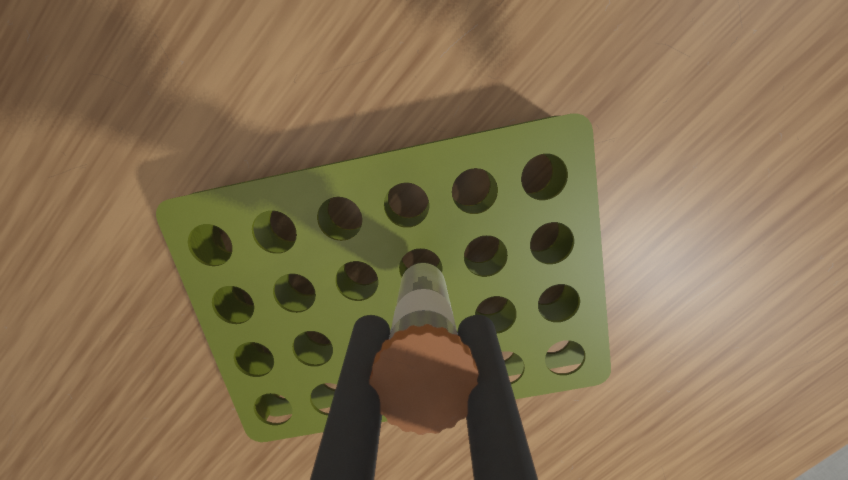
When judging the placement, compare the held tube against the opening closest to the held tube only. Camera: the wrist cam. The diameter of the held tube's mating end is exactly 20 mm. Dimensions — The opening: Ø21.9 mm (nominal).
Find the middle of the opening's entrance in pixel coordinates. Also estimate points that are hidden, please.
(420, 269)
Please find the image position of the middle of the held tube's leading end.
(423, 284)
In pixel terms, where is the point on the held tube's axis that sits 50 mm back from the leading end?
(423, 327)
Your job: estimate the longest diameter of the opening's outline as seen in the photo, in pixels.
43 px
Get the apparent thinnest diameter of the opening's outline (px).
40 px
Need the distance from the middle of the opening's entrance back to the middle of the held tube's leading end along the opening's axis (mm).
20.6 mm
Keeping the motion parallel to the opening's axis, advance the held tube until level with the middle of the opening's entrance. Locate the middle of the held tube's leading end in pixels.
(423, 268)
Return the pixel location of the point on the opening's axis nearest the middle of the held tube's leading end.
(420, 285)
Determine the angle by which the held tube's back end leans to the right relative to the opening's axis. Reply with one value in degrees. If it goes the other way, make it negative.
0
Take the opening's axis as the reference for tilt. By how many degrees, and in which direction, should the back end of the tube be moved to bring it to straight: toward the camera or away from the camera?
7°, away from the camera
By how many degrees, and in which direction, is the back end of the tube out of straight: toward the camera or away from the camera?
7°, toward the camera
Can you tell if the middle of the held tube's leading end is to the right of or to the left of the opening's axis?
Right
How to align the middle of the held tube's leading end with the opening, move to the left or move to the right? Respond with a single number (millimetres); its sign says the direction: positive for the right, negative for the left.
-1.2
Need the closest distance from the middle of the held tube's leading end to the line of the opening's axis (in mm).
1.3 mm
